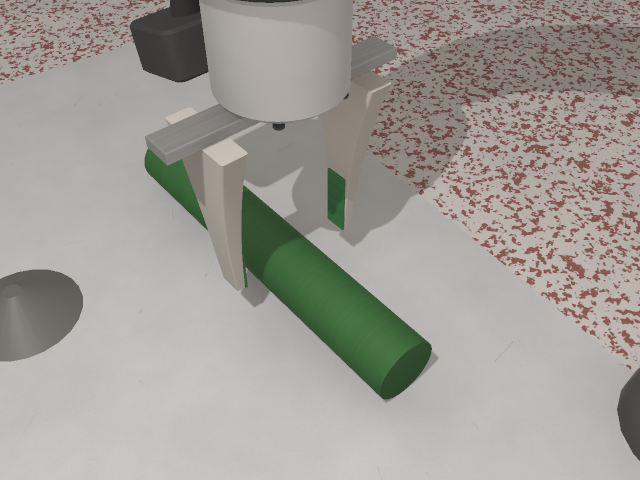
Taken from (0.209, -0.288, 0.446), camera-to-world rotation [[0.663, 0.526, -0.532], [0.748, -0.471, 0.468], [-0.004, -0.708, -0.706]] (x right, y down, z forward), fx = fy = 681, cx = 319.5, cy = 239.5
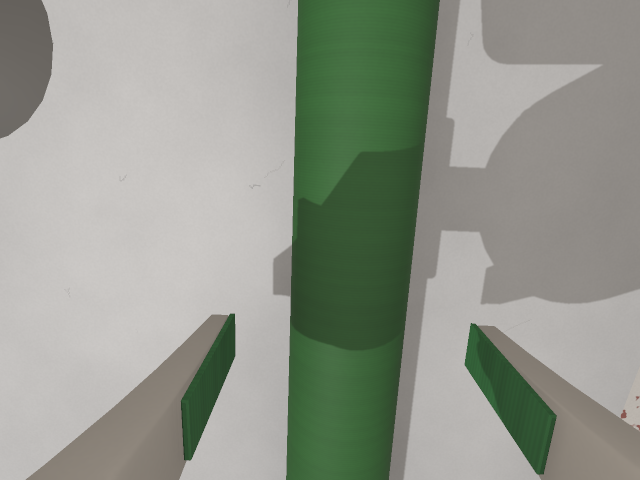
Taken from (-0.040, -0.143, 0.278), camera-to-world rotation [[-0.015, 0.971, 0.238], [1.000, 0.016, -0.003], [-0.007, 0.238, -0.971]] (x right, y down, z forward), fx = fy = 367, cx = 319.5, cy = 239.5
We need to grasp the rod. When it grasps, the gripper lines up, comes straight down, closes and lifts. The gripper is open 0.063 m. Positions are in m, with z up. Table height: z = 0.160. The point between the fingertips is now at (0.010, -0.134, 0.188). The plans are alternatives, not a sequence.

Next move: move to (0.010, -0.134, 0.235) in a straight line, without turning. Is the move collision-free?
Yes

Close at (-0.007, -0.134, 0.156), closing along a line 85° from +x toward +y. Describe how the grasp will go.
A finger hits the table on the way in.

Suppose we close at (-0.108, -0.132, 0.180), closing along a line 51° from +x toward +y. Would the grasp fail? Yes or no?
Yes

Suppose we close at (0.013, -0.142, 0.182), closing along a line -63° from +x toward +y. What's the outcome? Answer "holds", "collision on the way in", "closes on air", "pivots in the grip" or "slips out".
slips out

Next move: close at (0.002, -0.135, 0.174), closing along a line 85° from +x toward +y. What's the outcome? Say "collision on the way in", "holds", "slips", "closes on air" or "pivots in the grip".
holds

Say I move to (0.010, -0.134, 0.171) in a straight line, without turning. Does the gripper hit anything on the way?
No.

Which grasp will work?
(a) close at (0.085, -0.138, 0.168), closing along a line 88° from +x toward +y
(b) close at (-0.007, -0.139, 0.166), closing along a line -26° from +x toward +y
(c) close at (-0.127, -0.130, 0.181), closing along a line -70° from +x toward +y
(a)

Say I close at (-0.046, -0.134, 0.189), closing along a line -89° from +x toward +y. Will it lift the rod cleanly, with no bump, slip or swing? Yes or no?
No

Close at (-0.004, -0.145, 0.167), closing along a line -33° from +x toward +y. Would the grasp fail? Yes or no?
Yes
